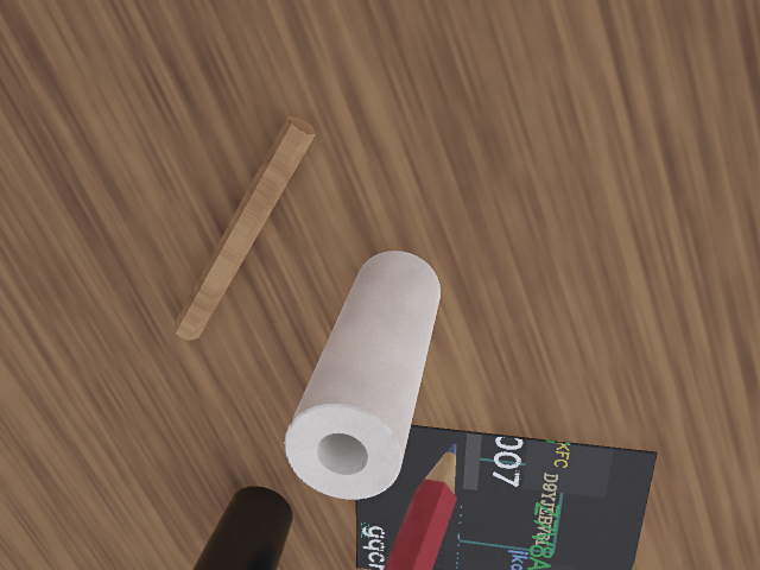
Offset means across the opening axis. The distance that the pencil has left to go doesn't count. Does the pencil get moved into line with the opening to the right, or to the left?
left
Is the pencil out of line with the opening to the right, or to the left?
right
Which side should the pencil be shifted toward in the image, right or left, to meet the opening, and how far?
Left, 19.7 mm
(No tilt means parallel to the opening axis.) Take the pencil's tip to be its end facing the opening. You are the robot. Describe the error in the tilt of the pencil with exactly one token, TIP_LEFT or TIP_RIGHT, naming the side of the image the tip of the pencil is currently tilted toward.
TIP_RIGHT
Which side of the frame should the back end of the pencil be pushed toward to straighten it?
Right
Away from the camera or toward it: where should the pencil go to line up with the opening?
Away from it
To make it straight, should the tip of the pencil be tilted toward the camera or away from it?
The tip should be tilted 5.5° away from the camera.
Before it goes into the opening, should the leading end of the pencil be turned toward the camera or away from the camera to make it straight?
away
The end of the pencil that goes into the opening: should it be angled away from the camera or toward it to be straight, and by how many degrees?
Away from the camera, 5.5°
